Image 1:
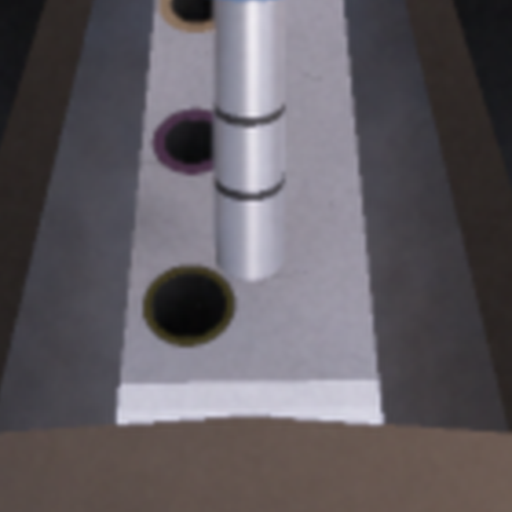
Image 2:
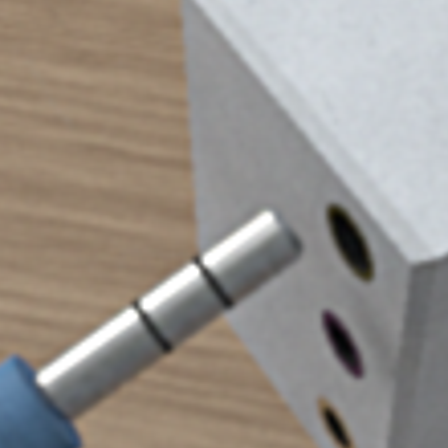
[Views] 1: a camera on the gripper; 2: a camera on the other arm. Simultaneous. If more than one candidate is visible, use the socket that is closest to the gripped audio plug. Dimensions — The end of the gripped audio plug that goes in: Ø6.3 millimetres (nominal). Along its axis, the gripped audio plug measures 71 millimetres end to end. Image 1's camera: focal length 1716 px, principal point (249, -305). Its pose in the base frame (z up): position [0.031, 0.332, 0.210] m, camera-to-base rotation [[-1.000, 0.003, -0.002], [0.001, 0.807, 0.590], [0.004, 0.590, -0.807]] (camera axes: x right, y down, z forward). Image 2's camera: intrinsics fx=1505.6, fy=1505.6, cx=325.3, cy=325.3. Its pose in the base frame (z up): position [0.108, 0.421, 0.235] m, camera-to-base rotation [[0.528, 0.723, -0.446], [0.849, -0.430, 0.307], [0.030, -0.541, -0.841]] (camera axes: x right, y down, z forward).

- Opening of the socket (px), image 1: (189, 305)
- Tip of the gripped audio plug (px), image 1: (249, 267)
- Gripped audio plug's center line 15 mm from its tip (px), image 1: (249, 123)
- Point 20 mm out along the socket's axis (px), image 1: (179, 166)
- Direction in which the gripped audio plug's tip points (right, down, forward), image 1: [0.00, 0.96, 0.29]
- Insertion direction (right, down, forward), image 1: [0.02, 0.81, 0.59]
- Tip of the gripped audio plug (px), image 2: (290, 227)
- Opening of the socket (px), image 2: (350, 242)
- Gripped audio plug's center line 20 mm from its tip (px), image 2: (129, 343)
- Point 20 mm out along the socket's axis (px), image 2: (174, 332)
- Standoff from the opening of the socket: 3 mm
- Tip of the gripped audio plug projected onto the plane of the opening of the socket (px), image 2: (318, 213)
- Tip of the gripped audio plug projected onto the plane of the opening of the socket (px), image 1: (250, 289)
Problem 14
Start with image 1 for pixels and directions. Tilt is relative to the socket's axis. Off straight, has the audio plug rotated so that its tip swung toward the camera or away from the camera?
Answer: Toward the camera
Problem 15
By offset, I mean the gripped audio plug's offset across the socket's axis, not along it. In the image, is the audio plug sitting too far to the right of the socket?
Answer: Yes
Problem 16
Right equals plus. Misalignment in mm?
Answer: 6 mm
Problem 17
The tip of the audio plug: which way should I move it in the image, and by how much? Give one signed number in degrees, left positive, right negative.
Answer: -2°
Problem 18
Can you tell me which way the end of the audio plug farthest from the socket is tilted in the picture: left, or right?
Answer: Right
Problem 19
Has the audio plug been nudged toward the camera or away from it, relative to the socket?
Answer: Away from it
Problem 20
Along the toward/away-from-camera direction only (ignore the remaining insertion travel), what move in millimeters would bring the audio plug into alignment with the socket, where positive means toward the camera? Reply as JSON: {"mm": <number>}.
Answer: {"mm": 1}
